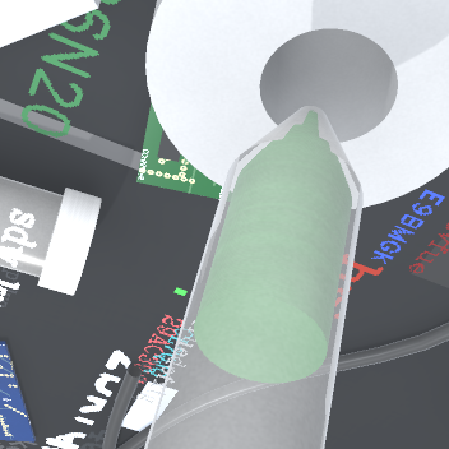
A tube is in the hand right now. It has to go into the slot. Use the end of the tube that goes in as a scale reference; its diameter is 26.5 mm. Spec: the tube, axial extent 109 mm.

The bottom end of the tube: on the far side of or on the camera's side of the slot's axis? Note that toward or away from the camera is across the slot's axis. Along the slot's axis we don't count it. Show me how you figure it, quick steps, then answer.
Leading end at (311, 118), slot at (328, 89)
Gap along the axis ≈ 5.0 mm
Pushed straight in, it lands at (311, 104)
Its miss has a component of 14.8 px away from the camera
Scale that way ≈ 3.98 px/mm
Offset = 14.8 / 3.98 = 3.7 mm
Answer: far side

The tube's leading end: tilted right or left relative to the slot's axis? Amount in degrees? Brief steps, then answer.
Leading end at (311, 118)
50 mm back along its center line: (270, 295)
If it were straight, that would be at (306, 299)
The difference has a component of 35.9 px left
At about 5.8 px/mm, that's 35.9 / 5.8 = 6.2 mm
Its back end leans asin(6.2 / 50) = 7° that way, so its leading end points right
Answer: right, 7°

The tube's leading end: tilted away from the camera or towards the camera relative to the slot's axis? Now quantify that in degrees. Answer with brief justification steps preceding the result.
If it were straight, the tube would be seen about 38° from end-on
It's seen about 38° from end-on
Its back end leans 38 - 38 = 0°
Answer: 0°

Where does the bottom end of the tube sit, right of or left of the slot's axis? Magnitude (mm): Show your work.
Leading end at (311, 118), slot at (328, 89)
Gap along the axis ≈ 5.0 mm
Pushed straight in, it lands at (311, 104)
Its miss has a component of 16.7 px left
Scale that way ≈ 4.82 px/mm
Offset = 16.7 / 4.82 = 3.5 mm
Answer: left, 3.5 mm
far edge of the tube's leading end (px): (310, 131)
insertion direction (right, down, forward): [0.07, -0.76, 0.65]
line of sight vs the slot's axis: 36°
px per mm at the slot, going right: 4.9
